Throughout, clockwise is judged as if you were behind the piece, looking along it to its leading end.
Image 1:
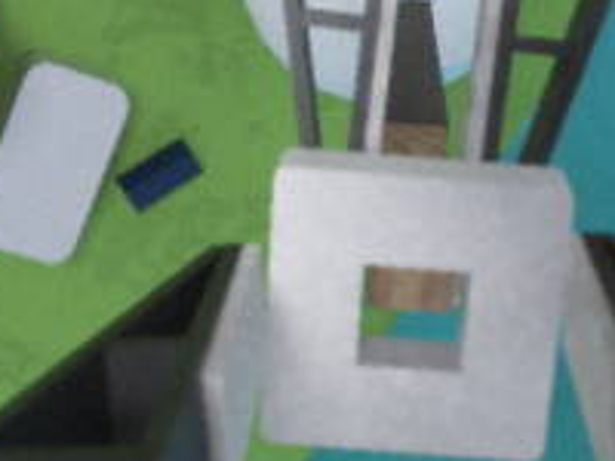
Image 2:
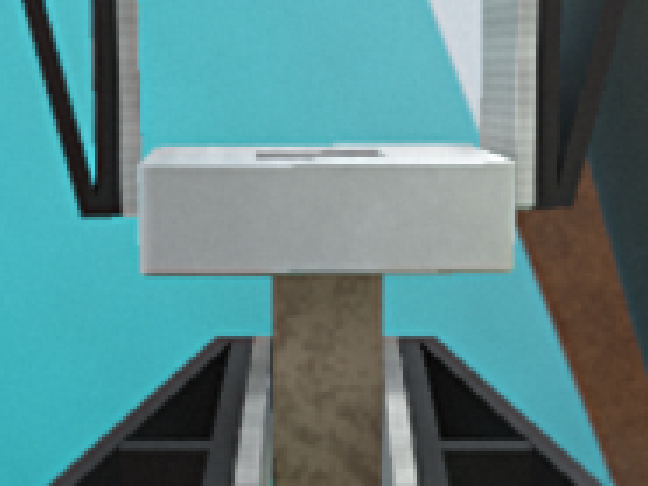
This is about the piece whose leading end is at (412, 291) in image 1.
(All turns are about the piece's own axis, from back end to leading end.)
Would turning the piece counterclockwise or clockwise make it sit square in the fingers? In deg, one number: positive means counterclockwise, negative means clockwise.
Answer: 6.5
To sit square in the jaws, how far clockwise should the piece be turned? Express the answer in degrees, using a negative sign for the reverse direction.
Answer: -6.5
